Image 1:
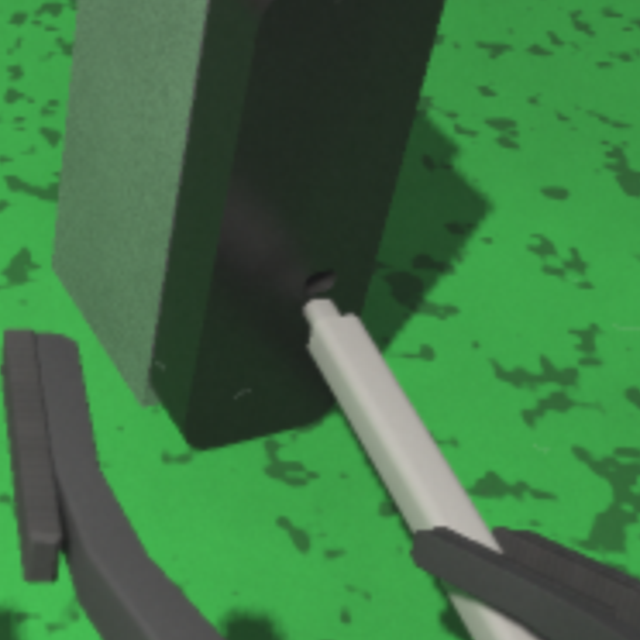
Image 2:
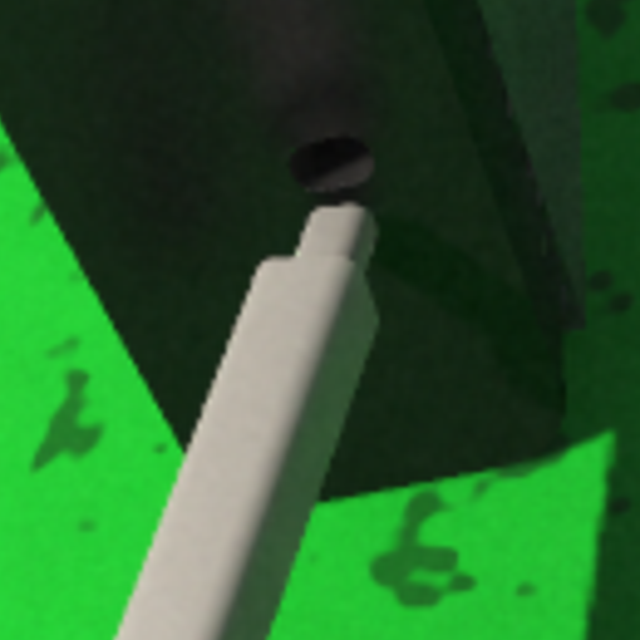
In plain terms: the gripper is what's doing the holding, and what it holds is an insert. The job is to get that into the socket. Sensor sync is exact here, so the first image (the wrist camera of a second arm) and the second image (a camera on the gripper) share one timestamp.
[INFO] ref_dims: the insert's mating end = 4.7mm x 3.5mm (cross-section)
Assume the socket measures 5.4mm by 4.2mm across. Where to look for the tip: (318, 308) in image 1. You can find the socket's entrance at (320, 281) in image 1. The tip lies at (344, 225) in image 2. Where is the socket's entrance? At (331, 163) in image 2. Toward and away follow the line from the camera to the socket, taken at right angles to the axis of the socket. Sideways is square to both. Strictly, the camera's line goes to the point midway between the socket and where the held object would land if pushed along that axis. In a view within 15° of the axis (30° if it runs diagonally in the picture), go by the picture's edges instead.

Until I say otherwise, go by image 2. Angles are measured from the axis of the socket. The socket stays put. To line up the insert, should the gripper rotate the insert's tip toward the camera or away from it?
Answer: Rotate the tip 2° toward the camera.
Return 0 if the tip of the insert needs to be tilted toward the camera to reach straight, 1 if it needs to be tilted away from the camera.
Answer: 0
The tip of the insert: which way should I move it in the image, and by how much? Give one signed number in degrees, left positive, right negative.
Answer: 13°
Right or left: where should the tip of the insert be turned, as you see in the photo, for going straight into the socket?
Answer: left
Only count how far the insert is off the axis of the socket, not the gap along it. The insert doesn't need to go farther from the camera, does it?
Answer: No, it doesn't.
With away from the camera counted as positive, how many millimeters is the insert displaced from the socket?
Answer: 4.0 mm
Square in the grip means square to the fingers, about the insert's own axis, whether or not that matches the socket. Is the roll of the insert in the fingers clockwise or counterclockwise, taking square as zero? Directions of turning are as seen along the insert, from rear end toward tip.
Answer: Counterclockwise
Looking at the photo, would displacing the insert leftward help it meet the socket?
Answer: Yes
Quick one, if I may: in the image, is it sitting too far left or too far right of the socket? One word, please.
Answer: right
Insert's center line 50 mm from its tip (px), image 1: (446, 524)
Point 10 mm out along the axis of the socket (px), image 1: (353, 322)
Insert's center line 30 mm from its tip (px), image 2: (223, 554)
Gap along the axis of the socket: 1.5 mm
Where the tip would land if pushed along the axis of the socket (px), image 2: (345, 209)
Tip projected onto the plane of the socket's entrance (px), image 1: (313, 302)
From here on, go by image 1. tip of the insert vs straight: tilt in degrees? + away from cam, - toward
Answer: +12°
